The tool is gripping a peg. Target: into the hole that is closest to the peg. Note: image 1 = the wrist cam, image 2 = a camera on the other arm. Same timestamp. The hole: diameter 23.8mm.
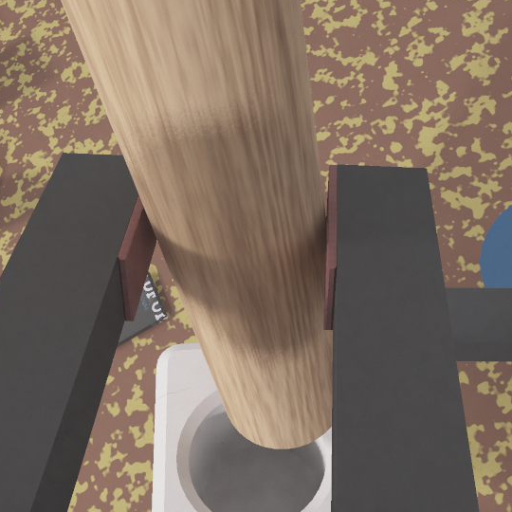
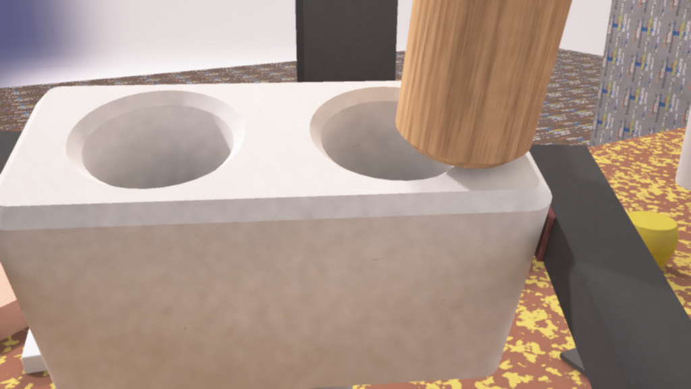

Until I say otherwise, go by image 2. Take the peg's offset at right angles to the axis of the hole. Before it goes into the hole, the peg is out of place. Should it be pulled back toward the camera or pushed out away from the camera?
Pushed out
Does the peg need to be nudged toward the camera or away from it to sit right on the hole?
Away from it
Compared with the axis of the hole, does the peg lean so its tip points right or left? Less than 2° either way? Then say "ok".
ok
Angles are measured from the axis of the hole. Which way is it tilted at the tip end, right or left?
left
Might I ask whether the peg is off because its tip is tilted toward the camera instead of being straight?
Yes
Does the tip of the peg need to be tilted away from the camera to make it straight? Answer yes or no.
yes
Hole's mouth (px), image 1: (257, 454)
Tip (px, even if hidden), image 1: (285, 395)
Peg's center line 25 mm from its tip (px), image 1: (268, 327)
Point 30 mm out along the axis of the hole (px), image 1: (250, 388)
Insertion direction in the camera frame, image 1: [-0.01, 0.51, 0.86]
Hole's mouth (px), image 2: (393, 128)
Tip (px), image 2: (460, 140)
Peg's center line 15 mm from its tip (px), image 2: (479, 49)
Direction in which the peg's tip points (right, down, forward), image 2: [-0.08, 0.83, 0.56]
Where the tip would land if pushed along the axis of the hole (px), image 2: (459, 146)
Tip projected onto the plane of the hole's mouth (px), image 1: (285, 397)
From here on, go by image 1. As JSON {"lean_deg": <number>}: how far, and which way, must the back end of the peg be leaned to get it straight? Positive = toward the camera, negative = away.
{"lean_deg": 3}
